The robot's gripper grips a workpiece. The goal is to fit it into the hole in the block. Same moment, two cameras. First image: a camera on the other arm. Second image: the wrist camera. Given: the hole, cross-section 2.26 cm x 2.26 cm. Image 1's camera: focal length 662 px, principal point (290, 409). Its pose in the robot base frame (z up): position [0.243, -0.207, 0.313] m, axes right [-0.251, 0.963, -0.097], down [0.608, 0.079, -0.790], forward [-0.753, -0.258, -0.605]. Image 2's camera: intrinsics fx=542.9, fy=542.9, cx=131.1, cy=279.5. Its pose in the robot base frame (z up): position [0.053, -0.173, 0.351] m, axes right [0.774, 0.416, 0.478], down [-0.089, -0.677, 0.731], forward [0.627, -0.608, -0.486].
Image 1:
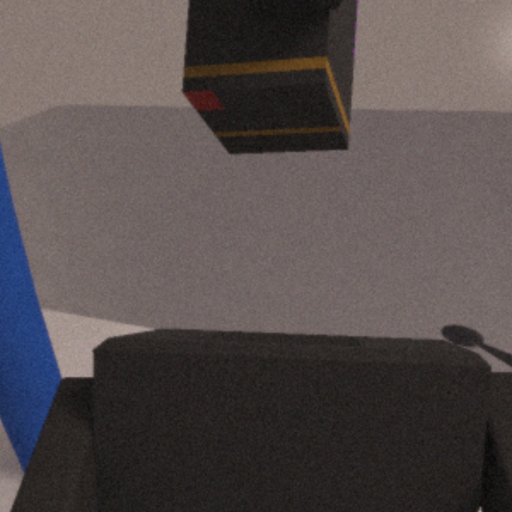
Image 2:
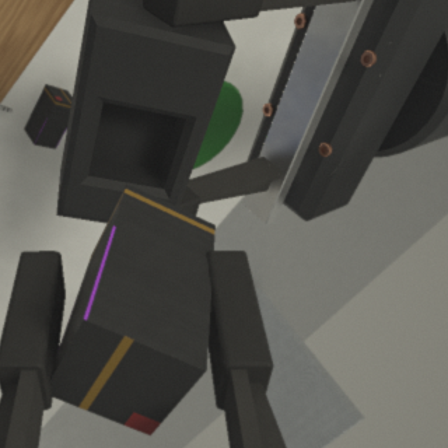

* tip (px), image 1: (271, 123)
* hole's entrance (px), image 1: (281, 338)
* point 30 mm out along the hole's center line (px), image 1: (287, 155)
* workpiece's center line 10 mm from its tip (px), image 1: (275, 62)
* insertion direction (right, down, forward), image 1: [-0.04, 0.99, 0.17]
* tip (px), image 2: (151, 239)
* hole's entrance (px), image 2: (135, 152)
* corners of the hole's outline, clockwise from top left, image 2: (103, 105), (187, 122), (164, 192), (87, 179)
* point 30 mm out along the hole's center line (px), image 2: (142, 217)
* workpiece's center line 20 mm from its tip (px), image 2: (138, 296)
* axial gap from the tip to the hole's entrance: 34.3 mm
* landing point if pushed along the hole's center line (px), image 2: (142, 161)
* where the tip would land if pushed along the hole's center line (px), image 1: (264, 338)
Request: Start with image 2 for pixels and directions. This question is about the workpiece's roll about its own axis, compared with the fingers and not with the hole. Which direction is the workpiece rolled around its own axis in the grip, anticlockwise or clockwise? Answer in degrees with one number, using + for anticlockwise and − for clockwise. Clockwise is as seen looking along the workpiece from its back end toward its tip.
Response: -24
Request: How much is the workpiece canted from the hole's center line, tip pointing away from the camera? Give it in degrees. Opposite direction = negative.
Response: +5
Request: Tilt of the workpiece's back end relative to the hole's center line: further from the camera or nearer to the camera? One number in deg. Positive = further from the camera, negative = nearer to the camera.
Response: -5
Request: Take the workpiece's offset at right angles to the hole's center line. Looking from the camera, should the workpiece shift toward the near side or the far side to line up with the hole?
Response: Near side
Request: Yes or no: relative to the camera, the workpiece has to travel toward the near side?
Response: Yes
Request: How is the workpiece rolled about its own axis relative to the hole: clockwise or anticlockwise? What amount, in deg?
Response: 10 degrees clockwise
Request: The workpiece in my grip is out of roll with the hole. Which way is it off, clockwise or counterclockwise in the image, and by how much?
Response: Clockwise, by 10°.
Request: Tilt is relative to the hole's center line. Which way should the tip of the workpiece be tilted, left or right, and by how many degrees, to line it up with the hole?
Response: Left, 11 degrees
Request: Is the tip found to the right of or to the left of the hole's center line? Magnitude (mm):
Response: 1.4 mm right
